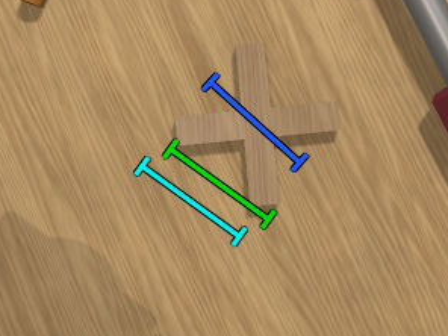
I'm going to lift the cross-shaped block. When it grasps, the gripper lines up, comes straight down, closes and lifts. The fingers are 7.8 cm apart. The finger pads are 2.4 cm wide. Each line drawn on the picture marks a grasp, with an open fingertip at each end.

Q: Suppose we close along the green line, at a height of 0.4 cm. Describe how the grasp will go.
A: A finger hits the cross-shaped block on the way in.
